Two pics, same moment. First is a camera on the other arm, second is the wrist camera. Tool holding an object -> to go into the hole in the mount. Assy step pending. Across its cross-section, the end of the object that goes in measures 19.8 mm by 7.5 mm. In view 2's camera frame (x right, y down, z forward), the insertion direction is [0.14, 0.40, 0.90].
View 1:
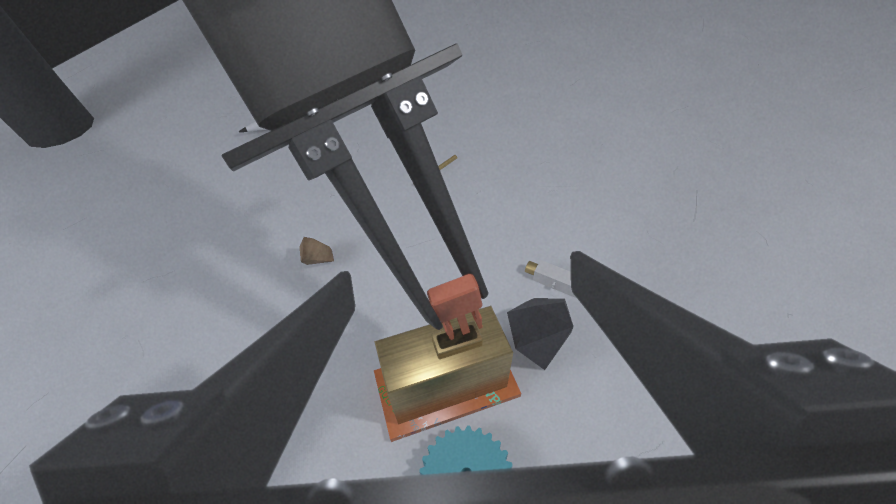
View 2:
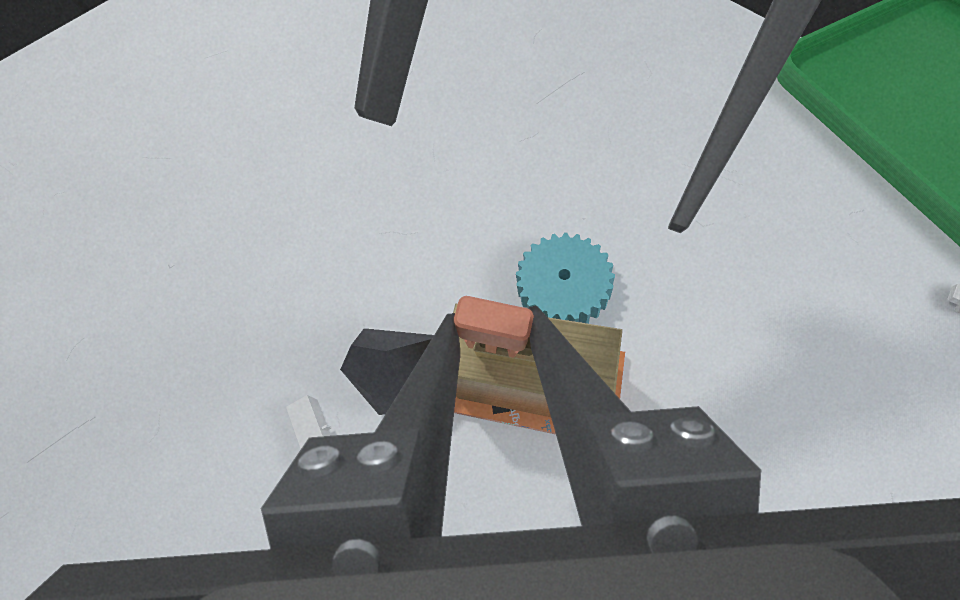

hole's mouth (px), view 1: [457, 336]
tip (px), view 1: [464, 328]
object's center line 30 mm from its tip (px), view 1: [454, 295]
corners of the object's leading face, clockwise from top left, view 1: [446, 328], [477, 316], [482, 327], [450, 340]
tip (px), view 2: [492, 343]
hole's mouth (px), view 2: [507, 341]
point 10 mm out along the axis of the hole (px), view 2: [505, 332]
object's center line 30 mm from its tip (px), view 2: [493, 322]
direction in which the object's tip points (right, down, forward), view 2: [0.02, 0.31, 0.95]
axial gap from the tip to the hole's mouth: 1.8 mm
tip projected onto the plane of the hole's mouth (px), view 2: [493, 344]
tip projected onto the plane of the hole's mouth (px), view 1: [464, 329]

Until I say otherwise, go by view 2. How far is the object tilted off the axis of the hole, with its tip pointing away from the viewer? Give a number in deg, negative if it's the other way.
+8

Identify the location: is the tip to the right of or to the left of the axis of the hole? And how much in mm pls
left, 5.6 mm

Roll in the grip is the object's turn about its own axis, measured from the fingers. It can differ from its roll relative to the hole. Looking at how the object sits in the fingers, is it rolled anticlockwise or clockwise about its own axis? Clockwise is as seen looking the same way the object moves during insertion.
clockwise

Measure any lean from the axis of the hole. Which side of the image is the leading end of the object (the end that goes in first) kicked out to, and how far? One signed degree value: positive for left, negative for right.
5°

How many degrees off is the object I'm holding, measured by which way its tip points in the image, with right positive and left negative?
-5°

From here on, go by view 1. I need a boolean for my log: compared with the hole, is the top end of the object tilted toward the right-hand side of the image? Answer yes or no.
no

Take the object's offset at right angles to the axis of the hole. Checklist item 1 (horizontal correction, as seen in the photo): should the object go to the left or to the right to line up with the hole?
Left

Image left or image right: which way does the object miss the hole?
Image right
